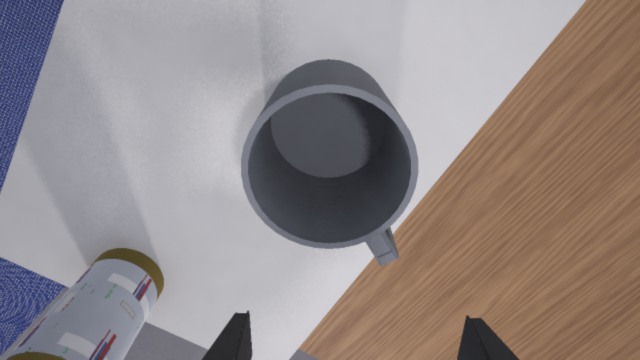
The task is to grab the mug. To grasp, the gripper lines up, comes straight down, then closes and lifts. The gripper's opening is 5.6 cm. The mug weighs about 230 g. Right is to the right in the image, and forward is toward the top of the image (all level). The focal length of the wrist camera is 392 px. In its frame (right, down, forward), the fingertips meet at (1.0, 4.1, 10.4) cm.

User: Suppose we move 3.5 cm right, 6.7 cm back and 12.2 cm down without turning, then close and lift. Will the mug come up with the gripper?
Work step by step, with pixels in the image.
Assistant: Open fingertips: (348, 264) and (438, 266)
Their height above the table: 5.9 cm
Way in: clear.
Between the pads: nothing. They close 0.3 cm to the side of it.
Answer: No

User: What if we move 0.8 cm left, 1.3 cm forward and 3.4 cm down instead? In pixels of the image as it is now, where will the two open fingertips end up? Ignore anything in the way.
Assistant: (242, 224) and (411, 227)

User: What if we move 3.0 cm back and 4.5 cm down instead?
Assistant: (275, 304) and (415, 307)

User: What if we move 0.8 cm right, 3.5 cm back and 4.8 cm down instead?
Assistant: (295, 307) and (430, 310)

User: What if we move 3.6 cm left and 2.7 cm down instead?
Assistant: (156, 269) and (324, 272)

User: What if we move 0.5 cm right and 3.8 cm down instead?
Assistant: (283, 251) and (441, 255)
